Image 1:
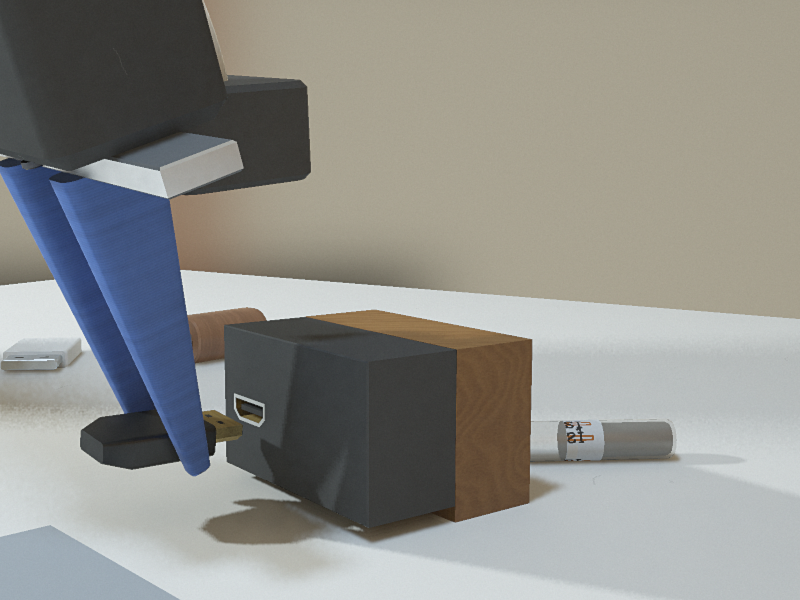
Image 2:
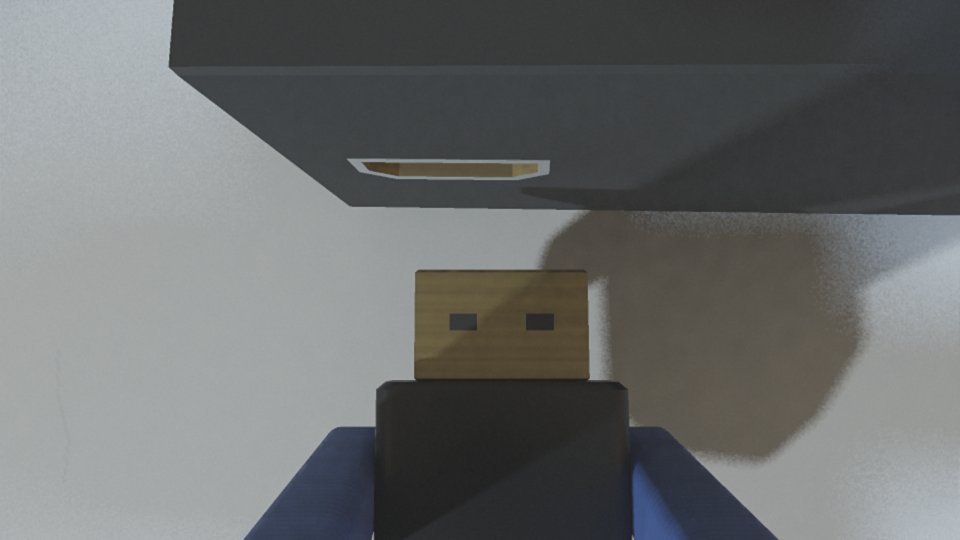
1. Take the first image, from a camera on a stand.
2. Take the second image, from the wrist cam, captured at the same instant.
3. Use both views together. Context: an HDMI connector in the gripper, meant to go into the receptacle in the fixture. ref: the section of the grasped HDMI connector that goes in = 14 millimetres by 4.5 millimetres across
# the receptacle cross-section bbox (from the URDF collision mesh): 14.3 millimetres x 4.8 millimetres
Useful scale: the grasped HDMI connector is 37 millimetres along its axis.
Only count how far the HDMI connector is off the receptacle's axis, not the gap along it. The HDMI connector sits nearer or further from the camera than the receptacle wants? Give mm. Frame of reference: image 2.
Further, 1.4 mm.
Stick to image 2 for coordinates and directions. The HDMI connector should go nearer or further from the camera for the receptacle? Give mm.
Nearer, 1.4 mm.
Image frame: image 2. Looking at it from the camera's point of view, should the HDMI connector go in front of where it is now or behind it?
front
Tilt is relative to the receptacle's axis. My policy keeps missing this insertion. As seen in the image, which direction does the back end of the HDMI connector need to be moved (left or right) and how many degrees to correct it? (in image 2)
Left, 2 degrees
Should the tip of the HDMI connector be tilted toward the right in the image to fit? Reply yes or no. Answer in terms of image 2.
yes
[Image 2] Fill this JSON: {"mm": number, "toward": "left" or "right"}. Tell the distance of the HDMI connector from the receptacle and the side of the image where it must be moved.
{"mm": 4.3, "toward": "left"}
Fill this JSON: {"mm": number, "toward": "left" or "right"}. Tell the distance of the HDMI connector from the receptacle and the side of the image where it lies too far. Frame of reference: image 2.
{"mm": 4.3, "toward": "right"}
